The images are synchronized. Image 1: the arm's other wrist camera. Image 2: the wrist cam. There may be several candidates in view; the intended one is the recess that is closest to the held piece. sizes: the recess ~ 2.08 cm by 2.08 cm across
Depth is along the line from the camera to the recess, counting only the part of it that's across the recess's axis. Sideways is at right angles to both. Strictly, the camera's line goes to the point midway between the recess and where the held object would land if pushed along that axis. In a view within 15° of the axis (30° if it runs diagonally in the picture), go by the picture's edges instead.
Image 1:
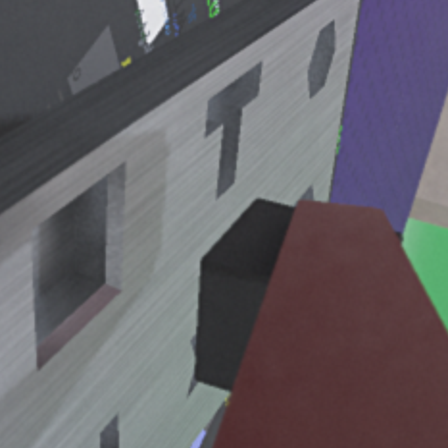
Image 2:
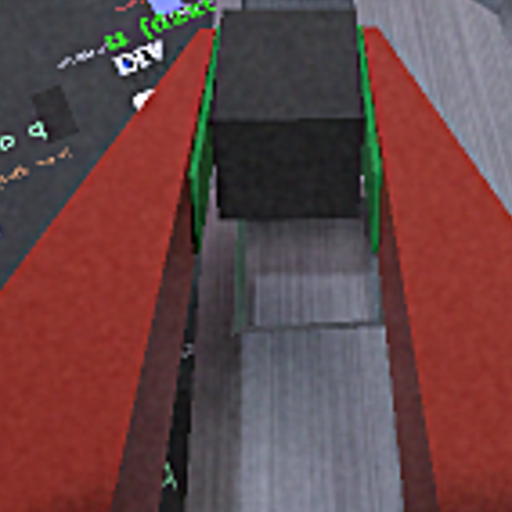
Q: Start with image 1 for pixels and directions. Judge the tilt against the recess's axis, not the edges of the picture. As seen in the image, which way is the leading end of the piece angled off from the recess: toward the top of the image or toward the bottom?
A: bottom
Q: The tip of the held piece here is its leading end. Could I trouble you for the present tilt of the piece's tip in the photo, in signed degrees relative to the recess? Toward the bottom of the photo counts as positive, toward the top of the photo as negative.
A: +3.0°
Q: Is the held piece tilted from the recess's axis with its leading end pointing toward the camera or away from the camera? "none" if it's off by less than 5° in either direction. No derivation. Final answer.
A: none
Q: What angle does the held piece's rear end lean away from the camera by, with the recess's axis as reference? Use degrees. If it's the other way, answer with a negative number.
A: +0.8
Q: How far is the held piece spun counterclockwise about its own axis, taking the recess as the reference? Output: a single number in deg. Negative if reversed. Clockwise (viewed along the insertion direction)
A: -2.4
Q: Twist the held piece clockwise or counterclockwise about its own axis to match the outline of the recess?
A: Counterclockwise
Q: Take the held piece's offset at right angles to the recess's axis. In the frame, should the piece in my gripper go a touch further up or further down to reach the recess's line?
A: down
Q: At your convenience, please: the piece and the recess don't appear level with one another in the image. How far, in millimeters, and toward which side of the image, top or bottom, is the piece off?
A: Toward the top, 4.3 mm
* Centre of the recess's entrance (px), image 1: [81, 264]
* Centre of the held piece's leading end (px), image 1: [224, 286]
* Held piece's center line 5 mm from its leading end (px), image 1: [257, 296]
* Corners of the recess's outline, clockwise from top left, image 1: [40, 236], [119, 176], [115, 287], [44, 354]
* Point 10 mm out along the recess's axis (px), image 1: [138, 286]
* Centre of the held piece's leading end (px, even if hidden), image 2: [289, 160]
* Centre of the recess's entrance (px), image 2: [310, 250]
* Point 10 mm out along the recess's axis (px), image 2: [313, 217]
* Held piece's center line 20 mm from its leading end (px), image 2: [288, 69]
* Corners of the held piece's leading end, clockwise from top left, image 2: [231, 110], [348, 109], [355, 217], [222, 219]
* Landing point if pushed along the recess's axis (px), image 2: [285, 241]
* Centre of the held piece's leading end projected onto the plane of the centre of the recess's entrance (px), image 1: [88, 236]
